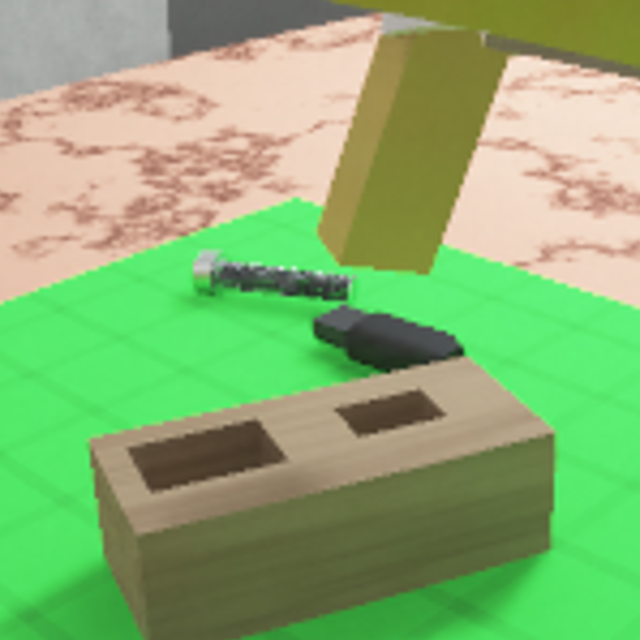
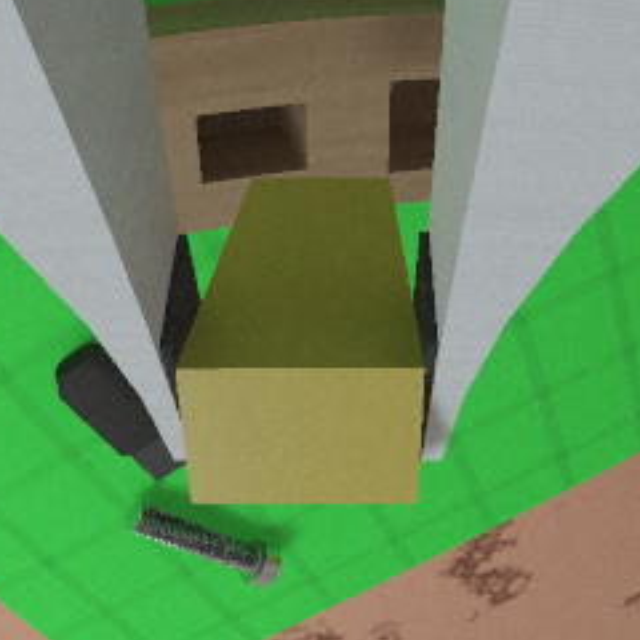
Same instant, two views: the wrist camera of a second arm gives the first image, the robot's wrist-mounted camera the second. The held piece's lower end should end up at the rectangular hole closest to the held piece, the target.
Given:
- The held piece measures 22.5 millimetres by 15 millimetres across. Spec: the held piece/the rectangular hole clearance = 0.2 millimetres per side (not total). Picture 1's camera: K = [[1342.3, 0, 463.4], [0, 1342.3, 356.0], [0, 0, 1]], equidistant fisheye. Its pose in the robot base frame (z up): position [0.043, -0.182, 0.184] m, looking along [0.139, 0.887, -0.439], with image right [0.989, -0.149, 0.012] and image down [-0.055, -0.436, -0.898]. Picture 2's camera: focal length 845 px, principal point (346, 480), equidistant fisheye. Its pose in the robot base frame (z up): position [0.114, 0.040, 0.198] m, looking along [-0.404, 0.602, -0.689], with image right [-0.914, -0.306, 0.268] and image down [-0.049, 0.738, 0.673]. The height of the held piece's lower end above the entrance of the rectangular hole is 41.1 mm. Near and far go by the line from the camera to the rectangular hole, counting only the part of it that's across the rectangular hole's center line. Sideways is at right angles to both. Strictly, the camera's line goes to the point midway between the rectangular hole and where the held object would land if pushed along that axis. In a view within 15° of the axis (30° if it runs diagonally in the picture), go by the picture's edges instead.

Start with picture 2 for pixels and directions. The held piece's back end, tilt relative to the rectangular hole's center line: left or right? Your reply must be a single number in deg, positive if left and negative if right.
+10
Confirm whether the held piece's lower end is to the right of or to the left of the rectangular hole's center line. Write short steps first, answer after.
Leading end at (321, 220), rectangular hole at (253, 142)
Gap along the axis ≈ 41.1 mm
Pushed straight in, it lands at (272, 136)
Its miss has a component of 20.0 px right
Scale that way ≈ 4.83 px/mm
Offset = 20.0 / 4.83 = 4.1 mm
Answer: right
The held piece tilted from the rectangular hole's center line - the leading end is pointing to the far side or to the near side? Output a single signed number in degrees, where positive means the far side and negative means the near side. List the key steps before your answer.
Leading end at (321, 220)
50 mm back along its center line: (309, 349)
If it were straight, that would be at (422, 400)
The difference has a component of 84.1 px to the near side
At about 6.48 px/mm, that's 84.1 / 6.48 = 13.0 mm
Its back end leans asin(13.0 / 50) = 15° that way, so its leading end points to the far side
Answer: +15
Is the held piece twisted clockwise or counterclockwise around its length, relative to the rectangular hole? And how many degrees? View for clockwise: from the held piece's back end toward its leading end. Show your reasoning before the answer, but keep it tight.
Across its leading end, its midline runs from (254, 221) to (388, 220)
Matched to the rectangular hole, that would run from (254, 222) to (388, 218)
So it's rolled about 2° clockwise
Answer: 2° clockwise
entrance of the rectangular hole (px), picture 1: (390, 412)
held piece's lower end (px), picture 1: (372, 253)
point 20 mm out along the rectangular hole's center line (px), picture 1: (389, 335)
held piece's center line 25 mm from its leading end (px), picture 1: (407, 151)
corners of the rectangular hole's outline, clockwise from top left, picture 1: (332, 408), (419, 389), (448, 416), (358, 437)
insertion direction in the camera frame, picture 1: [-0.01, 0.90, 0.44]
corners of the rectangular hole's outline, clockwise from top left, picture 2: (195, 116), (306, 102), (308, 169), (201, 183)
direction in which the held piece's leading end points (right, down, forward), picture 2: [0.00, -0.57, 0.82]
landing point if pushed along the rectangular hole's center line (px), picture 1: (375, 417)
